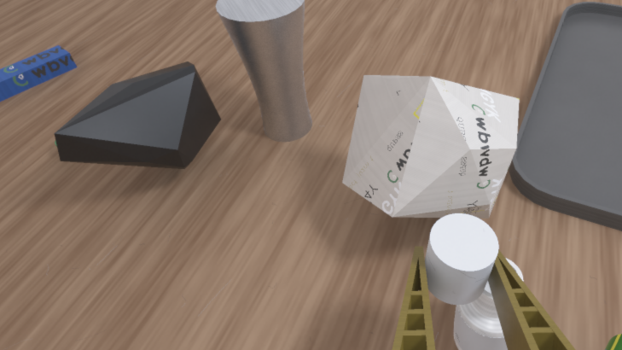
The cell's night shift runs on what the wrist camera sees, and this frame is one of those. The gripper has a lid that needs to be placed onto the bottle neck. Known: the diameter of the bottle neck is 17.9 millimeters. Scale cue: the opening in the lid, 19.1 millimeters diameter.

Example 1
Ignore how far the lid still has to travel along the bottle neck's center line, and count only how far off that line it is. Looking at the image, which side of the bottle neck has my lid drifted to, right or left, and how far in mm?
Left, 15 mm
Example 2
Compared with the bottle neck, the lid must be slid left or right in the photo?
Right
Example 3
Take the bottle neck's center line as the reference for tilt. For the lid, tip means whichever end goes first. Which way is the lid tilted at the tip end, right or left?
Left
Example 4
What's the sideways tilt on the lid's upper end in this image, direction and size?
Right, 6°
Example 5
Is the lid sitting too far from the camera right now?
No
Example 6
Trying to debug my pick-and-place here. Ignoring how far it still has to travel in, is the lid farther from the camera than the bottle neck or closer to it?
Closer
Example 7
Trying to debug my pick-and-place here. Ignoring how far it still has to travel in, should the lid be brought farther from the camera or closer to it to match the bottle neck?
Farther
